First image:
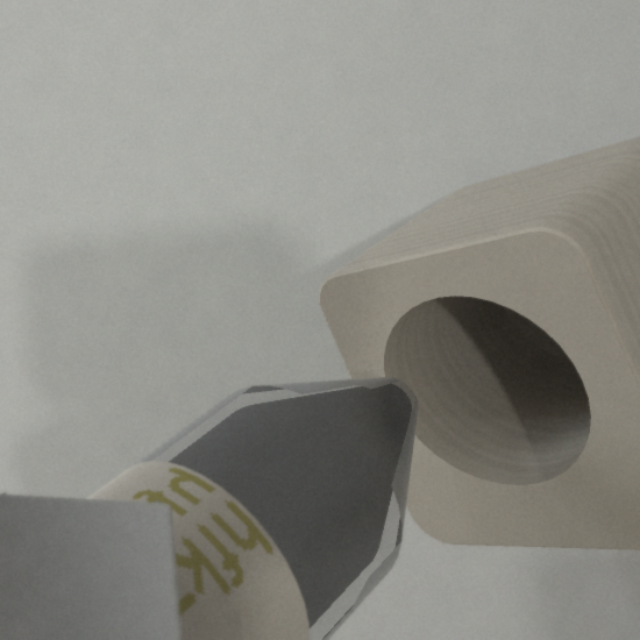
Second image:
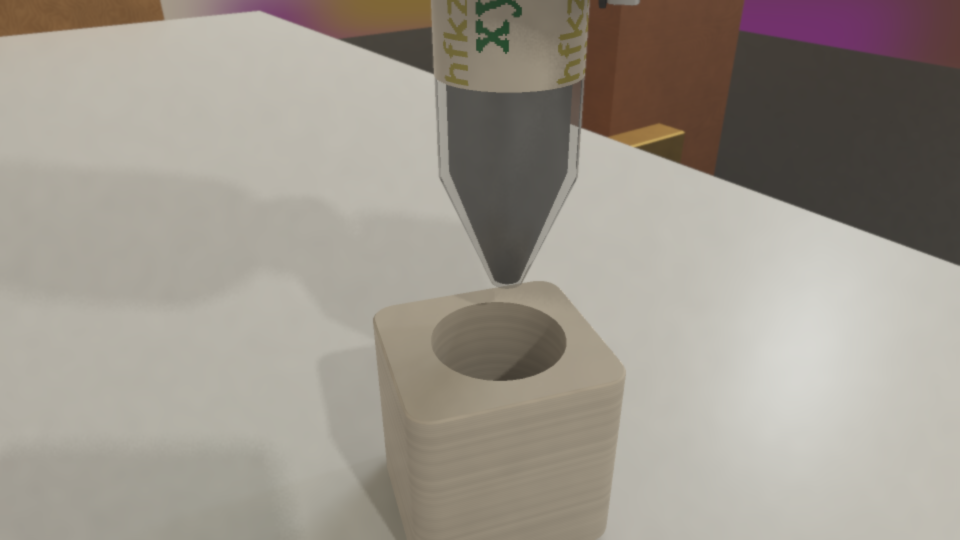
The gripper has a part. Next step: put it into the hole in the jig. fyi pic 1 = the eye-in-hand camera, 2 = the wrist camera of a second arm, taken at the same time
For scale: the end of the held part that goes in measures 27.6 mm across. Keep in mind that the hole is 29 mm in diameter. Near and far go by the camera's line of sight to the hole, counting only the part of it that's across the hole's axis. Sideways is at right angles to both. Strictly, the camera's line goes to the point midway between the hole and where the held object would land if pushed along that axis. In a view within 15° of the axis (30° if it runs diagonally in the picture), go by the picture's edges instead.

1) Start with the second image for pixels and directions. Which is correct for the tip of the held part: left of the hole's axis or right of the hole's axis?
right

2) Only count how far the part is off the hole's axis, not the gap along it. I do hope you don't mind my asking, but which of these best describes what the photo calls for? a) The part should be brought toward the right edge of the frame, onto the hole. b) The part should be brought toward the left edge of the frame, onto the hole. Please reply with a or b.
b

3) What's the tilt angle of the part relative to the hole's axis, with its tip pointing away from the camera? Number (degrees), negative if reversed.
0

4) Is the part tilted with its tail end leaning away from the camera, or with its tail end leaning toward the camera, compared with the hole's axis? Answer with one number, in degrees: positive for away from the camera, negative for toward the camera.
0

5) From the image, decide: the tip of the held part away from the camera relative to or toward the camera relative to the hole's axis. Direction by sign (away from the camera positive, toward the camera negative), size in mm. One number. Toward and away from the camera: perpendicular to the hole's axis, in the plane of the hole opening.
7

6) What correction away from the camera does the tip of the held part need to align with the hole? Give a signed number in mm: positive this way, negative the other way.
-7
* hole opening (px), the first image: (479, 391)
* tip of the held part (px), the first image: (394, 399)
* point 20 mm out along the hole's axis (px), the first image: (412, 458)
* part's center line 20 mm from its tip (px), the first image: (318, 468)
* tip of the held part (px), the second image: (506, 280)
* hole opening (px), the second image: (498, 338)
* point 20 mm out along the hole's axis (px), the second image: (499, 255)
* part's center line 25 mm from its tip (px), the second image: (508, 171)
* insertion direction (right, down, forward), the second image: [0.00, 0.87, 0.49]
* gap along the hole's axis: 10 mm
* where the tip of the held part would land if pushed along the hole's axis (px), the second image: (506, 318)
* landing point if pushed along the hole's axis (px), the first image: (427, 370)

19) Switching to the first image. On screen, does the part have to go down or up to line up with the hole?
Down
